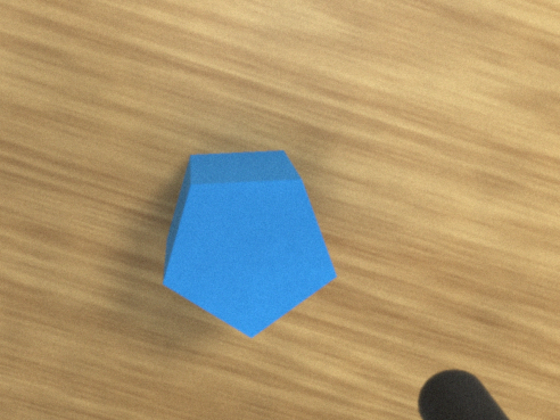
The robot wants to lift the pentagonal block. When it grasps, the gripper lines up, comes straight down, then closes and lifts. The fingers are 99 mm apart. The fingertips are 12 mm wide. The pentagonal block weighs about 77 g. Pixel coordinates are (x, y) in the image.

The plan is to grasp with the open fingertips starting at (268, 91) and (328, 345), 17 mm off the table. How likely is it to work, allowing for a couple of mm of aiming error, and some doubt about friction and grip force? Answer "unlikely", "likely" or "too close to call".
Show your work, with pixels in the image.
Way in: clear.
The fingers overlap it by 23 mm from their tips.
Width at the pads: 38 mm
Once gripped, the pads press on it about 20° from head-on.
Weight: about 77 g
Center of mass: (243, 232), 22 mm horizontally from the middle of where it's gripped
The pads can hold that.
Answer: likely
